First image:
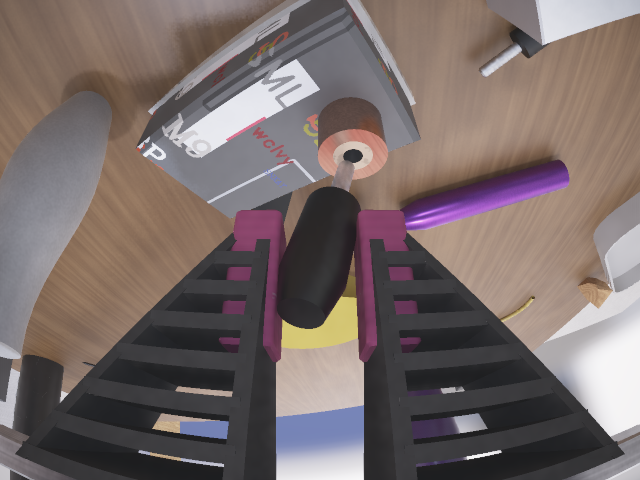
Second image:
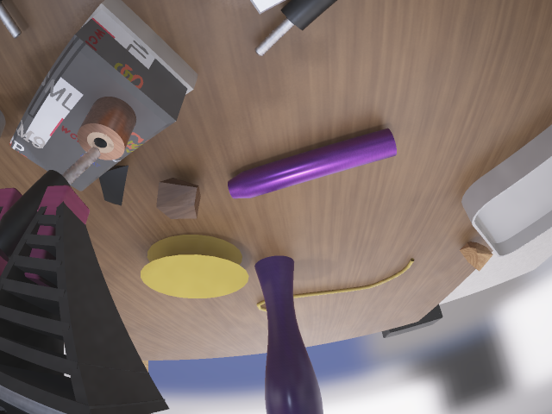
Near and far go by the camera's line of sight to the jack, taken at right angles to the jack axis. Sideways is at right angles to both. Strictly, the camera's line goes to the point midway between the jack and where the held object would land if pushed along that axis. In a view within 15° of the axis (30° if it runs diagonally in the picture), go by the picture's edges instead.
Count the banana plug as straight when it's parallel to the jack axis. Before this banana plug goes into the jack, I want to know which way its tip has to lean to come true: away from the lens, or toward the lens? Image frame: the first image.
Toward the lens
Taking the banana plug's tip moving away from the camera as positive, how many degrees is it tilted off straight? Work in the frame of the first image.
18.0°
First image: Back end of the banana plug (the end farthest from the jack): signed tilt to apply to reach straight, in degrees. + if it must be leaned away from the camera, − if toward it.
18.0°
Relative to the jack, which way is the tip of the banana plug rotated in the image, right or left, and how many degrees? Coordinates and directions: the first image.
Right, 10.0 degrees
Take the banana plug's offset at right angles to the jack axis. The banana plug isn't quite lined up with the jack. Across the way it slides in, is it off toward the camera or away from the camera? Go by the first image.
away
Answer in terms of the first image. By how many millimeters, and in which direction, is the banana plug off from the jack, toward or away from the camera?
1.5 mm away from the camera
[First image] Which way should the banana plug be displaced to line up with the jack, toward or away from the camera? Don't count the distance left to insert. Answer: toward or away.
toward
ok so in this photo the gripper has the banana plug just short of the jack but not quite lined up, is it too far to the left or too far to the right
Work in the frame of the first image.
too far to the left
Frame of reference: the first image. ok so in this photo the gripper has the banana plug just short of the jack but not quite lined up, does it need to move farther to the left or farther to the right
farther to the right
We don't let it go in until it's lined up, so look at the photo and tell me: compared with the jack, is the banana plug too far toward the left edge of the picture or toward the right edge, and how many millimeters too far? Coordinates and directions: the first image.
Toward the left edge, 1.7 mm
